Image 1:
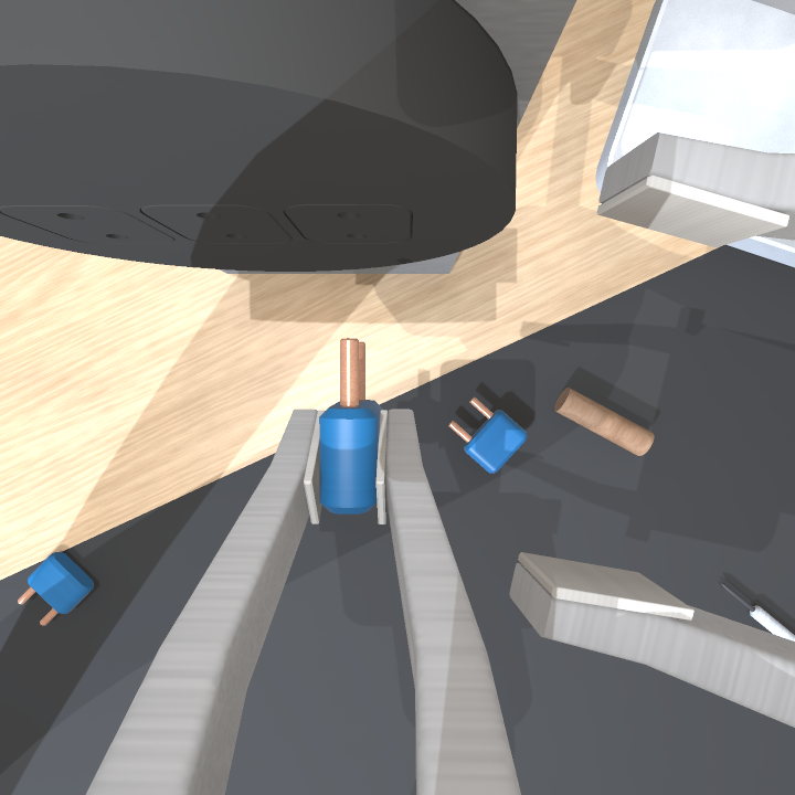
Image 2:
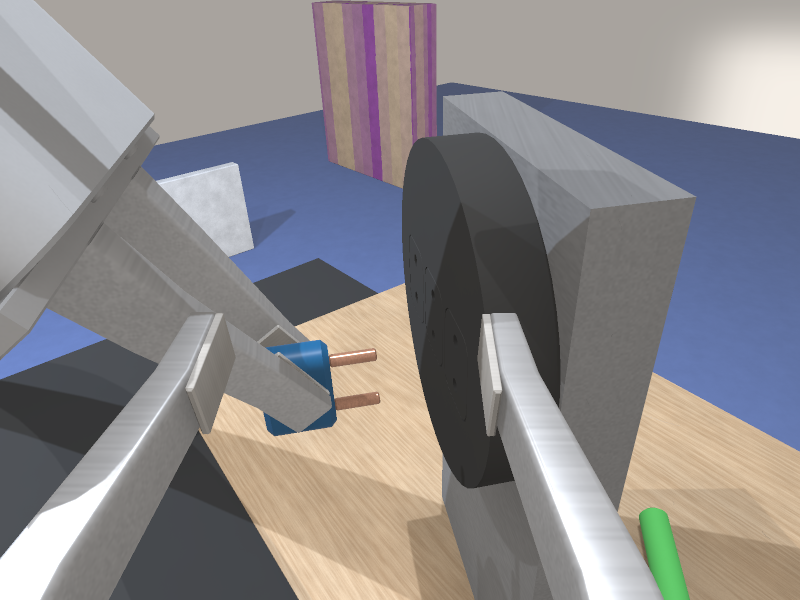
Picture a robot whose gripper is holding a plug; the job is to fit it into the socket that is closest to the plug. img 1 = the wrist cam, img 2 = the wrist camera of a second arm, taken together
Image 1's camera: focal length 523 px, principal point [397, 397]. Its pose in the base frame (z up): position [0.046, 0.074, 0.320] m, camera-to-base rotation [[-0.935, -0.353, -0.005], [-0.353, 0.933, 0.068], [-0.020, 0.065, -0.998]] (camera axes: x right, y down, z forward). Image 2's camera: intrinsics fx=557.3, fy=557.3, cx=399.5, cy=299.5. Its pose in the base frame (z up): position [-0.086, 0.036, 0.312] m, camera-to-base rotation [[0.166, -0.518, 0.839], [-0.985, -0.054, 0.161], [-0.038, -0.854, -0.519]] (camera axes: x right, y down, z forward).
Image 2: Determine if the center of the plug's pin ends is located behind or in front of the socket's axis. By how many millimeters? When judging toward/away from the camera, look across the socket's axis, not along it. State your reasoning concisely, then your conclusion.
Image 2: leading end at [377, 376], socket at [455, 364]
Image 1: leading end at [353, 340], socket at [353, 226]
Let g be the gap along the axis, d the offset away from image 2's camera, and s the offset downward in image 2
s ≈ 0.0 mm
In image 2 it looks 26.8 mm out along the axis: 0.97 g + 0.22 d = 26.8
In image 1 it looks 0.0 mm across the axis (right is positive): -0.71 d + 0.71 s = 0.0
Solving: g = 27.6 mm, d = 0.0 mm
=> 0.0 mm
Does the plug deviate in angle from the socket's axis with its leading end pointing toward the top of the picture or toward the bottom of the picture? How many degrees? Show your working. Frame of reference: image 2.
Leading end at [377, 376]
10 mm back along its center line: [349, 380]
If it were straight, that would be at [349, 380]
The difference has a component of 0.0 px toward the top of the picture
At about 2.95 px/mm, that's 0.0 / 2.95 = 0.0 mm
Its rear end leans asin(0.0 / 10) = 0° that way
=> 0°
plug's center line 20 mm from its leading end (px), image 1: [353, 420]
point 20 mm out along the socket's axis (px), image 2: [399, 373]
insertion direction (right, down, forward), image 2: [0.98, -0.13, 0.14]
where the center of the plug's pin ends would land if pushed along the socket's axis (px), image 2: [455, 364]
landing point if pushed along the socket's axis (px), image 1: [353, 226]
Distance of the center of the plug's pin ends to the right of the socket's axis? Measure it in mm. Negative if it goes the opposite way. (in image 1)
0.0
